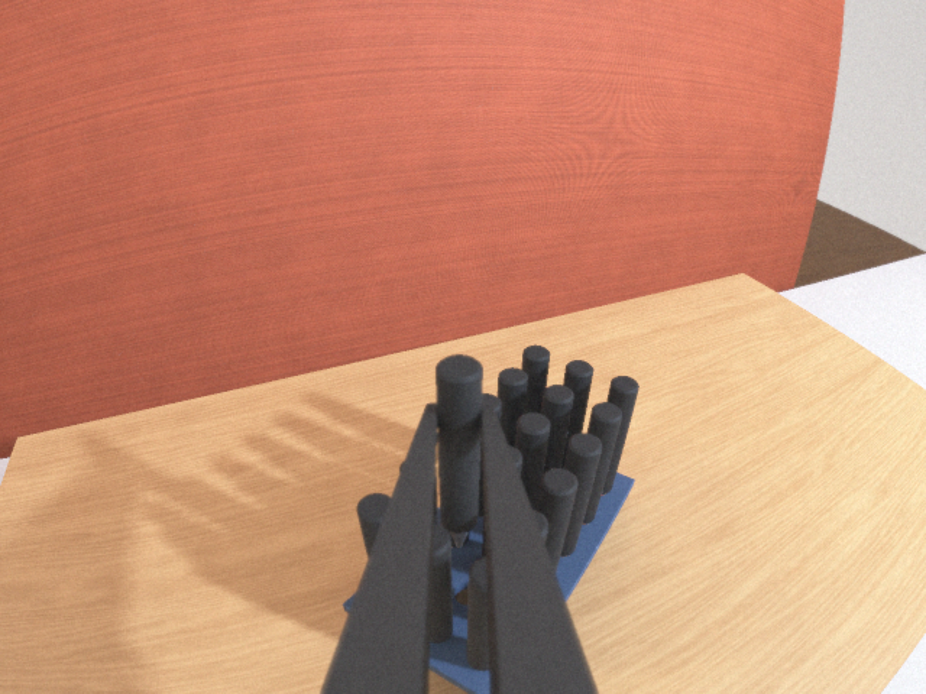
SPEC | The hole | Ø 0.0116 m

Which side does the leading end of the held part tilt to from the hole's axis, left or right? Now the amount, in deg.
Left, 0.1°
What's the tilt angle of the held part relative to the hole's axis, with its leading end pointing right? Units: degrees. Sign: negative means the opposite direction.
-0.1
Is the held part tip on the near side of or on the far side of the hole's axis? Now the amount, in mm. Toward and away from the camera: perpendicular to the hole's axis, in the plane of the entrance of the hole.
Far side, 1 mm
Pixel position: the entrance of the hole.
(468, 593)
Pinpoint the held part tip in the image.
(459, 545)
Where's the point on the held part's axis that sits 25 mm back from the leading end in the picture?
(459, 503)
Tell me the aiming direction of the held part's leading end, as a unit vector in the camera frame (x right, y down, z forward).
[0.00, 0.85, 0.52]
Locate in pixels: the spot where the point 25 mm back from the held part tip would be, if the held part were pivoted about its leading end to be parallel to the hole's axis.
(459, 503)
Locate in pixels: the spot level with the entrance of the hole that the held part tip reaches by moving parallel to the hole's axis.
(459, 591)
